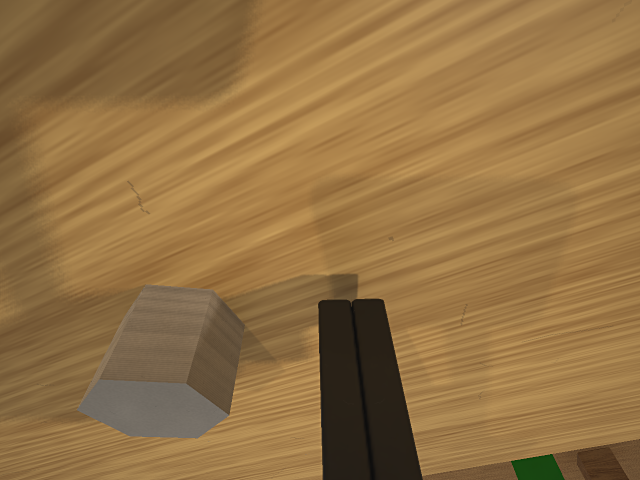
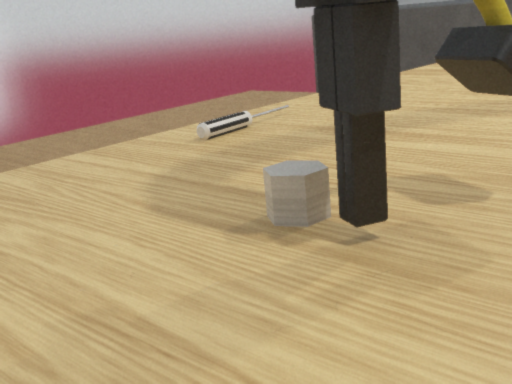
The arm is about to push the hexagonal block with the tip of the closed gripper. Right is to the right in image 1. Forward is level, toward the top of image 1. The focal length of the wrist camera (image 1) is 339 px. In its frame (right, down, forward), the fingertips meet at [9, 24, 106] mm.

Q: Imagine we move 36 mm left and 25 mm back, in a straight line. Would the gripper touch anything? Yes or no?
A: Yes

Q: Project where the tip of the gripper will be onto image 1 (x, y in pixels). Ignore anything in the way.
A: [246, 363]

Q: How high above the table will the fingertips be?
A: 11 mm

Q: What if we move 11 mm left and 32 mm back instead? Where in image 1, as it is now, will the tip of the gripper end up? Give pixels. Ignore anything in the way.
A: [316, 371]

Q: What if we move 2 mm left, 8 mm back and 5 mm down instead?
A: [341, 321]

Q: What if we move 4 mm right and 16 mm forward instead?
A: [365, 282]
